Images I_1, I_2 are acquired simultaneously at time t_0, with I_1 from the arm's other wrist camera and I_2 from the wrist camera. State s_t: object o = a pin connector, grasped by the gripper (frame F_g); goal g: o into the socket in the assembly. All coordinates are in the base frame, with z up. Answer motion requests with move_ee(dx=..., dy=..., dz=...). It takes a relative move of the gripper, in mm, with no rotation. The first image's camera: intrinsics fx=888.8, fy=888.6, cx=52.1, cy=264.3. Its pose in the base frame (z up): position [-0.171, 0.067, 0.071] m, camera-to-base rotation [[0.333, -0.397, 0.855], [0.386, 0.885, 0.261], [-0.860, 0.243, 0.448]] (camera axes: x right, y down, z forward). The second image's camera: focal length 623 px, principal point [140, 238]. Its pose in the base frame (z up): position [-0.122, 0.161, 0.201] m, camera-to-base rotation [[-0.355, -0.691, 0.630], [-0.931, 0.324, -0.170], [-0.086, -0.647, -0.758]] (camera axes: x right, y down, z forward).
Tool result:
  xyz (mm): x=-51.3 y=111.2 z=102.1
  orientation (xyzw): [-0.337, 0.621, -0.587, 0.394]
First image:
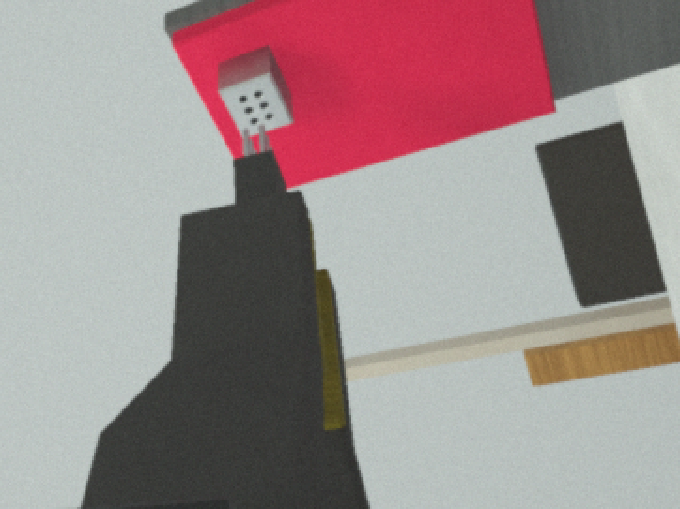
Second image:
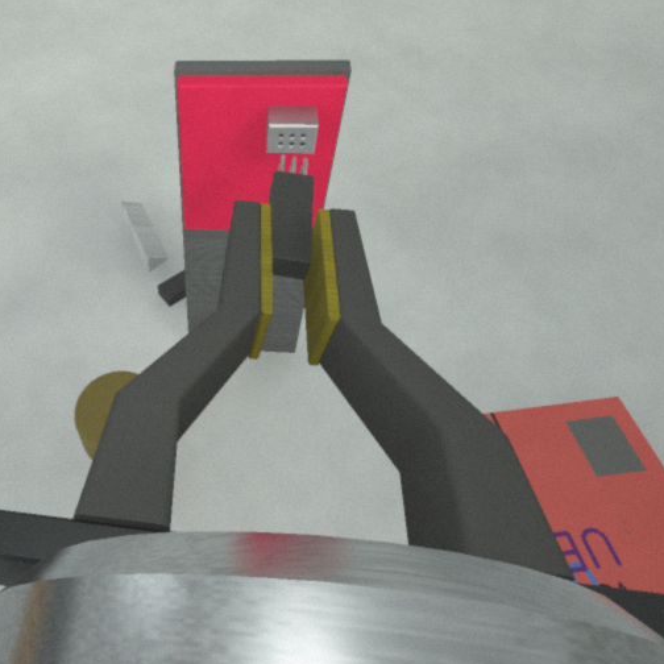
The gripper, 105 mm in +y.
move_ee(dx=0.0, dy=105.0, dz=0.0)
